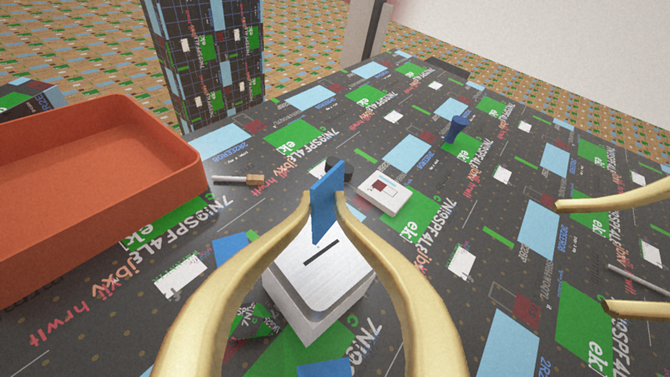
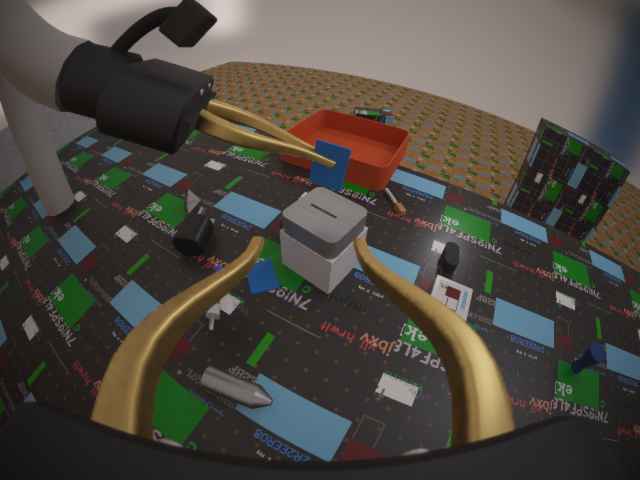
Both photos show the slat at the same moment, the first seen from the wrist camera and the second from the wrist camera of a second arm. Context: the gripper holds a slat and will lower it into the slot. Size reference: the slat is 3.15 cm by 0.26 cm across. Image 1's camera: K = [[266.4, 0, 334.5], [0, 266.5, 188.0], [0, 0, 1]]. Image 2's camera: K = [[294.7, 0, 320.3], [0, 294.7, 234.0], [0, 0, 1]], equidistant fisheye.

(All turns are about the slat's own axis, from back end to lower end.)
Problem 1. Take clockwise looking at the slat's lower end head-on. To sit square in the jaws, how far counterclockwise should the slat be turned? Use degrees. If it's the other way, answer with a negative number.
-31
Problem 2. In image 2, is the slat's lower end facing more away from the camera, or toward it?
away
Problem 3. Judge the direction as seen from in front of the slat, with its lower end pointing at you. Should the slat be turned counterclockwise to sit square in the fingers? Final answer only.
no
